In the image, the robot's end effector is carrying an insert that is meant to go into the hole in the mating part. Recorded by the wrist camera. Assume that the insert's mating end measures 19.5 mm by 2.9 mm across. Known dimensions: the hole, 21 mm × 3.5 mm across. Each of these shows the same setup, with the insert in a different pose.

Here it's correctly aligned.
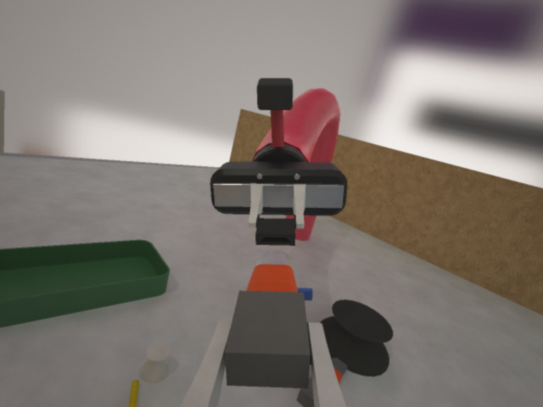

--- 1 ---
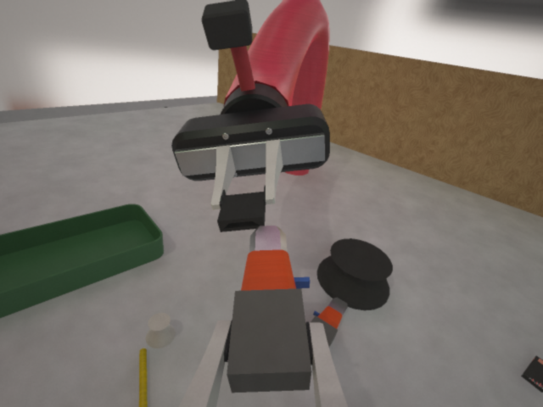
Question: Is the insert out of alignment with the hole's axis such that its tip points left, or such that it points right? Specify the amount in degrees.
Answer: Left, 2°
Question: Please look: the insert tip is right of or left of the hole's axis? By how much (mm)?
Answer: Right, 15.0 mm
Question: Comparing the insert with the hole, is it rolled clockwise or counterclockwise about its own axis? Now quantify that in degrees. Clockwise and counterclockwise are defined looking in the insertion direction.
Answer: Clockwise, 6°
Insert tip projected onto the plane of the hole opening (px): [267, 226]

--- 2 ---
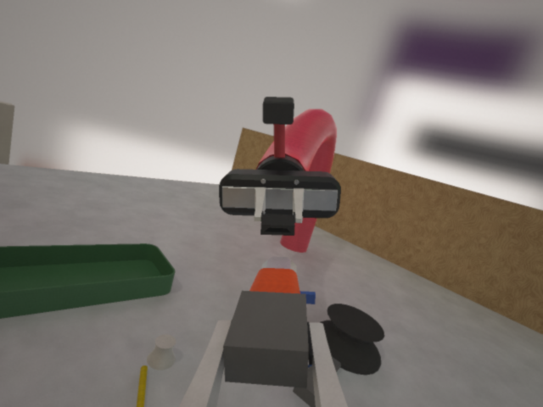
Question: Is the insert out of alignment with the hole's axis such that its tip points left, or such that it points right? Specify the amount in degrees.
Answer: Right, 3°
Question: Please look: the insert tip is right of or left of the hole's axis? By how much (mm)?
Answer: Right, 2.2 mm
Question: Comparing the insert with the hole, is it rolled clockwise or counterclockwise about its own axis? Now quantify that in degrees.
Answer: Counterclockwise, 1°
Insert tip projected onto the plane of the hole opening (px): [280, 230]

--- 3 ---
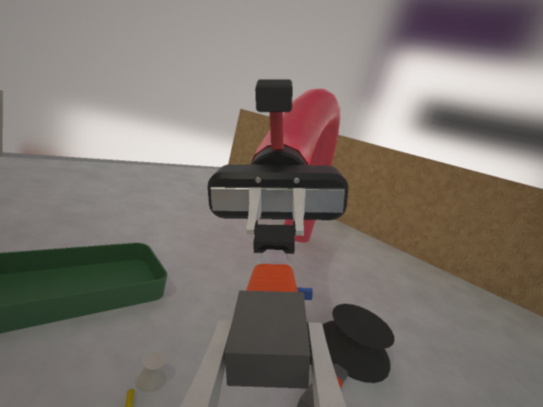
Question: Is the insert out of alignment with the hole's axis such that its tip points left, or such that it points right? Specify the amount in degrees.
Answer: 0°
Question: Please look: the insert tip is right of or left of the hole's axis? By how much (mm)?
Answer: Right, 0.5 mm
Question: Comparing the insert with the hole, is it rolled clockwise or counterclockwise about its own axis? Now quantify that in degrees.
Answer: 0°
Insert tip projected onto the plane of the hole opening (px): [274, 244]

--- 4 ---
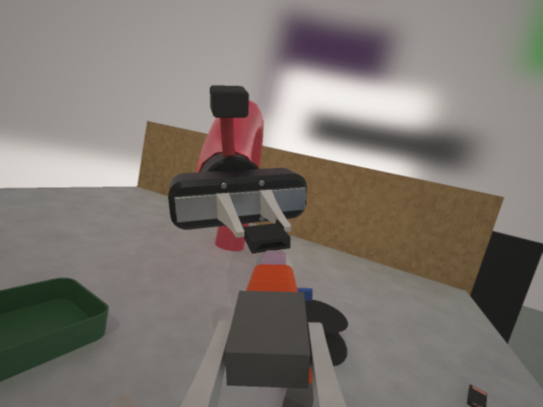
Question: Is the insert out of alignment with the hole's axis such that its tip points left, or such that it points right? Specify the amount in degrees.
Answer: Right, 19°
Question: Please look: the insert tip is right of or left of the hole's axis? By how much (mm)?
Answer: Left, 1.7 mm
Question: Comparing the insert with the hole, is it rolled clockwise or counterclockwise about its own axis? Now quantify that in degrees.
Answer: 0°
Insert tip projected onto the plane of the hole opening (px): [268, 243]

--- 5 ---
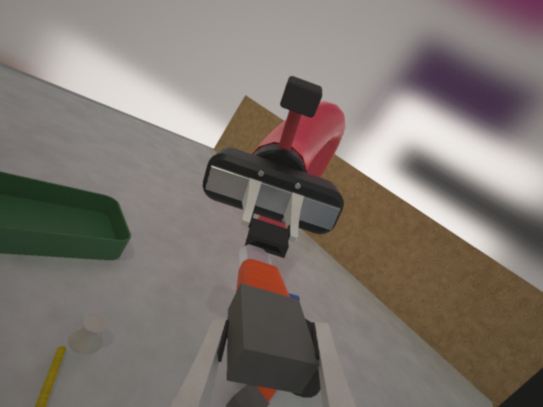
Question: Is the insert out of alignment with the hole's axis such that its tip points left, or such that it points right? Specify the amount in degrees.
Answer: Left, 10°
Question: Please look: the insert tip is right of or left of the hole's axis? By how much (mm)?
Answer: Left, 6.4 mm
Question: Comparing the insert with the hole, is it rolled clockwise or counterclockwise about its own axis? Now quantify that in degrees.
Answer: Clockwise, 6°
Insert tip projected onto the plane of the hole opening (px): [256, 243]

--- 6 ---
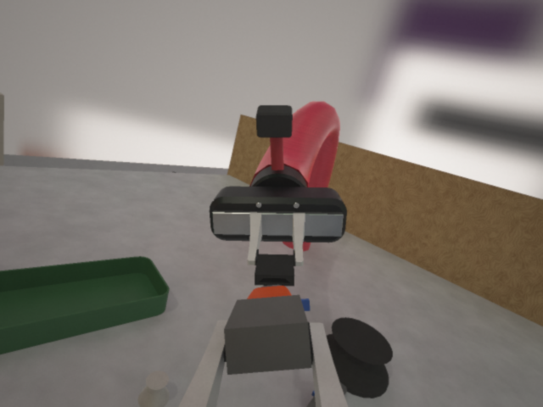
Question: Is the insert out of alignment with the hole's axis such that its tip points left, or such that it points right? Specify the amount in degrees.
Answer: 0°
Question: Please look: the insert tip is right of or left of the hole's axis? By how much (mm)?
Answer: Left, 1.8 mm
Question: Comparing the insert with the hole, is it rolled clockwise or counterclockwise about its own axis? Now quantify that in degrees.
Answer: Counterclockwise, 5°
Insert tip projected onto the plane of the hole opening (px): [271, 276]

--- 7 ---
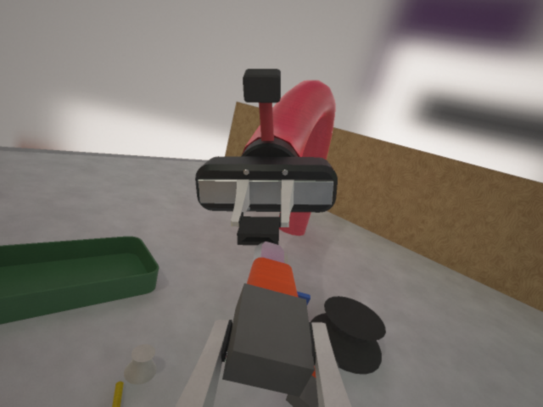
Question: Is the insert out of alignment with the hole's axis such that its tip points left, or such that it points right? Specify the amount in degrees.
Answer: Left, 1°
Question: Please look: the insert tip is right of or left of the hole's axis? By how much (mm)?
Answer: Right, 9.0 mm
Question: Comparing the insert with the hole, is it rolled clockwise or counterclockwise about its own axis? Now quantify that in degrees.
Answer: Clockwise, 18°
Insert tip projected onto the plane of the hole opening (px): [272, 238]
